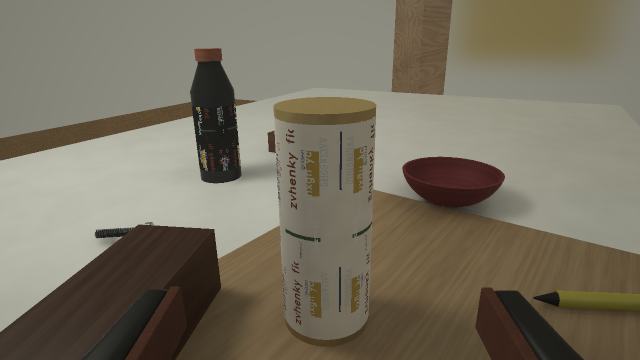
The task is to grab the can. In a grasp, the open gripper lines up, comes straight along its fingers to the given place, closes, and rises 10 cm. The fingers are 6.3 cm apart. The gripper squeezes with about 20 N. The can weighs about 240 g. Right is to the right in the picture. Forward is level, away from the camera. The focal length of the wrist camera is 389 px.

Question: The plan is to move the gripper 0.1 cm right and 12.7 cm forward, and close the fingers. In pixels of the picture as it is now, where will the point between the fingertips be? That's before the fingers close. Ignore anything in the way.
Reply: [326, 147]

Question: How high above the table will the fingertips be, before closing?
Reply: 11.3 cm

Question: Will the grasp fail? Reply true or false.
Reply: false

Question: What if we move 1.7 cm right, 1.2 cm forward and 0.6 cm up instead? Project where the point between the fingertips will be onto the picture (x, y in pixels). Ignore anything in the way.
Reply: [399, 251]

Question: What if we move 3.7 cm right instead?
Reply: [504, 304]

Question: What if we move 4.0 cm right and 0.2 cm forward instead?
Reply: [510, 299]
